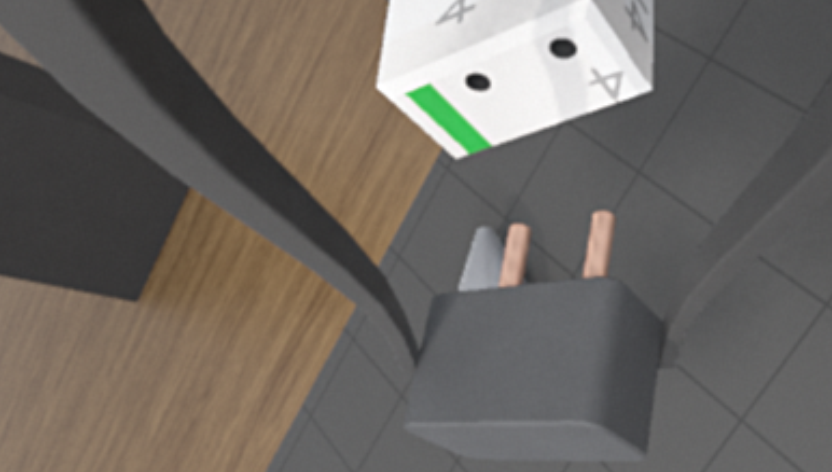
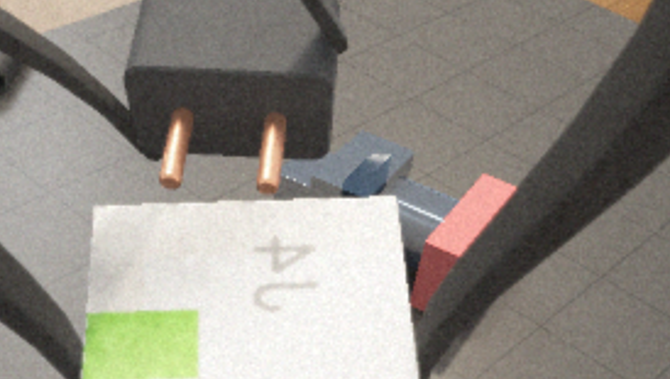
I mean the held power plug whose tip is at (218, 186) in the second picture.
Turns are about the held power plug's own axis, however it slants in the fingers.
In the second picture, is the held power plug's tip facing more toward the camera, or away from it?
Toward
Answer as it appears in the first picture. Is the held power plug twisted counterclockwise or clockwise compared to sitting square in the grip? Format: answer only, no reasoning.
Counterclockwise
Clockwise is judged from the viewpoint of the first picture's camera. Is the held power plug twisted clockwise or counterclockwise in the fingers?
Counterclockwise
